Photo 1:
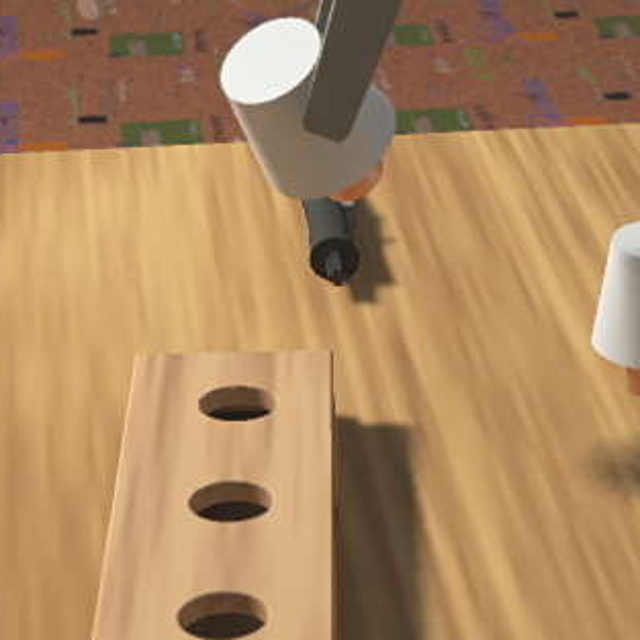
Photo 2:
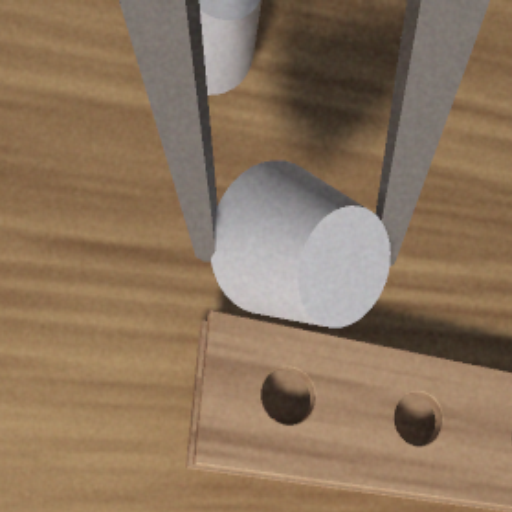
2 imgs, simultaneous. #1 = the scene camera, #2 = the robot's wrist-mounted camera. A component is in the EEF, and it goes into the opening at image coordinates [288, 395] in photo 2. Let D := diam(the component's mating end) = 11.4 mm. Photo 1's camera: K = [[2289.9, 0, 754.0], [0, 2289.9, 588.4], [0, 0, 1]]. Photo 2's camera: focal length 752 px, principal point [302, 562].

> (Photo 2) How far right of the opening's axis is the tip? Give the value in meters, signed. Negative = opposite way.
-0.0181
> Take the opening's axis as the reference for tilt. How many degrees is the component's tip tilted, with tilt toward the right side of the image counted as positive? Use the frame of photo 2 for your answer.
-19°
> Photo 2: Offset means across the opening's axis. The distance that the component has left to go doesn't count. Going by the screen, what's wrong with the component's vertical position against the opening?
It's high
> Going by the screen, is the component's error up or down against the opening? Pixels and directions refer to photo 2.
The error is up on the screen.
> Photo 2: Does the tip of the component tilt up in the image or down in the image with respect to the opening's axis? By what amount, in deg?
up, 27°
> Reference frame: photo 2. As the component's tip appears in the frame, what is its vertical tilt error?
Tip tilted up
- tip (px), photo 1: [354, 176]
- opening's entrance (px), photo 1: [238, 402]
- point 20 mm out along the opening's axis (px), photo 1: [230, 293]
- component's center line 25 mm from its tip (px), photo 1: [283, 77]
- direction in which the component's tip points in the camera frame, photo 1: [0.31, 0.48, 0.82]
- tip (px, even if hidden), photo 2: [244, 230]
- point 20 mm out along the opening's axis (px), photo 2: [319, 379]
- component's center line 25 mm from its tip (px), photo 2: [329, 262]
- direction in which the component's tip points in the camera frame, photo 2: [-0.57, -0.49, 0.66]
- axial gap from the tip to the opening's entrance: 0.0317 m
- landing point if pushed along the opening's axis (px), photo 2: [208, 284]
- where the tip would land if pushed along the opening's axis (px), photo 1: [361, 345]
